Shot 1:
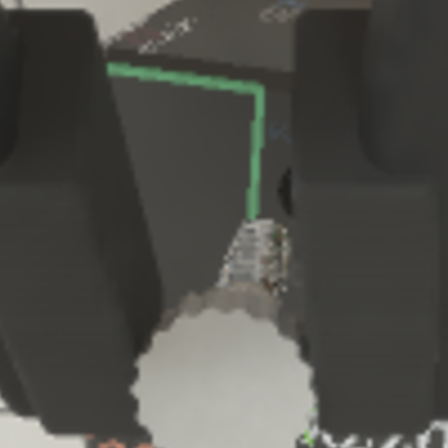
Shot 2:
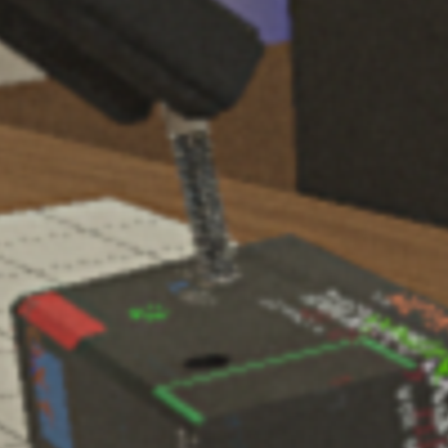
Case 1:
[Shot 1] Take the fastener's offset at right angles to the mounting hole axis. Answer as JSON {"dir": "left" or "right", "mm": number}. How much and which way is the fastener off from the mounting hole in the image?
{"dir": "left", "mm": 2}

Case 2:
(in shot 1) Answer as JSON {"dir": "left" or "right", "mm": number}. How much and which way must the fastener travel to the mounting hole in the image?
{"dir": "right", "mm": 2}

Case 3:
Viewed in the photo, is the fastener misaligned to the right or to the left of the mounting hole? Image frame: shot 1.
Left

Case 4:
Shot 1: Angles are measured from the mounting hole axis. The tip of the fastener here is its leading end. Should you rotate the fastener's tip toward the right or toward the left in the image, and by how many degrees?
Toward the right, 9°

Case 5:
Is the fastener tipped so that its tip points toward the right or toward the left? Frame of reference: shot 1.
Its tip points toward the left.

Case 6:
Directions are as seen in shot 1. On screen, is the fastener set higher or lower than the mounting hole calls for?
lower

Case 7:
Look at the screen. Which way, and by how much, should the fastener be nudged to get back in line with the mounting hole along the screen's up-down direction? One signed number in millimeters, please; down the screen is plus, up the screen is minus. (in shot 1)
-2 mm
